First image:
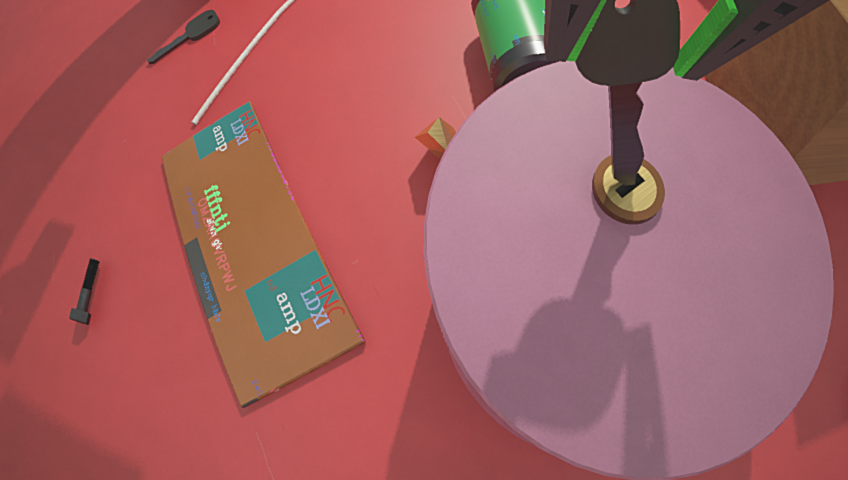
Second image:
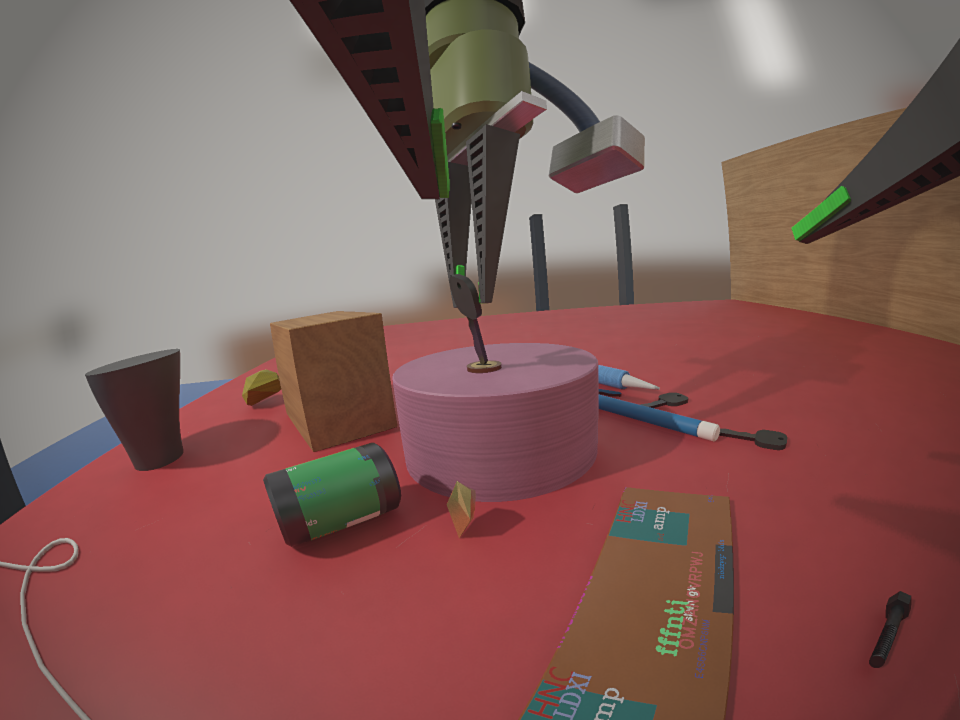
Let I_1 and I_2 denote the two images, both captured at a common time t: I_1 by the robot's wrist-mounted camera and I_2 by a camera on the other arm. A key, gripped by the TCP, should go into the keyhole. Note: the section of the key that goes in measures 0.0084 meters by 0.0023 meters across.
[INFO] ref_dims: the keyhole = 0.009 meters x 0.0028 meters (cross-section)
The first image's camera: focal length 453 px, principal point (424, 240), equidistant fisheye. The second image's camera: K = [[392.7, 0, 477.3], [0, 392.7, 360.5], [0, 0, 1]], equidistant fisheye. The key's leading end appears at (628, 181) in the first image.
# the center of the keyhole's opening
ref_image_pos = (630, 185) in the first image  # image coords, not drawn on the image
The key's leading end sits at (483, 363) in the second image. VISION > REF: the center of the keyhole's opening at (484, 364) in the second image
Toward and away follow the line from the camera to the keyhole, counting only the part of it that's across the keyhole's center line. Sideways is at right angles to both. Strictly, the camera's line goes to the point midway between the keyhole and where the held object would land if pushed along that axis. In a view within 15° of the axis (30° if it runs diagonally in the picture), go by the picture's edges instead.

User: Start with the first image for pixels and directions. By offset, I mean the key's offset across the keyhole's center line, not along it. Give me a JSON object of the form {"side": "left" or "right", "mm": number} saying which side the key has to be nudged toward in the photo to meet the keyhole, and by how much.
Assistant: {"side": "right", "mm": 1}

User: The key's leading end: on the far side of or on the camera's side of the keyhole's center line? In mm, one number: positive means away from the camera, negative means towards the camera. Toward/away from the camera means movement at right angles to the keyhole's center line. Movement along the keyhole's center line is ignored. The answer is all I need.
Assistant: 0

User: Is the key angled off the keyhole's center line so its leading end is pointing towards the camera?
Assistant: Yes

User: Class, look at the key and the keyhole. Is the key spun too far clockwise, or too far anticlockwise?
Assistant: clockwise

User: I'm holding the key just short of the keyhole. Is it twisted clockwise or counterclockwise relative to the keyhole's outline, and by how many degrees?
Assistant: Clockwise, 34 degrees.
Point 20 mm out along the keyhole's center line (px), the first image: (656, 141)
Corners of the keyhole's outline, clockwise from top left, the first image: (614, 190), (638, 172), (645, 180), (622, 198)
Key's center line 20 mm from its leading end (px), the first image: (629, 117)
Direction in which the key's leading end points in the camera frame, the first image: [0.30, 0.62, 0.73]
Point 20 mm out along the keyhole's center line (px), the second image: (480, 328)
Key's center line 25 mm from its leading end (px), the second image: (472, 323)
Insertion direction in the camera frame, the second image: [0.09, 0.97, 0.22]
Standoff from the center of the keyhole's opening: 1 mm
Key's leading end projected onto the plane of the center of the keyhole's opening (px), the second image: (483, 364)
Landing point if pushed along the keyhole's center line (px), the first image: (627, 183)
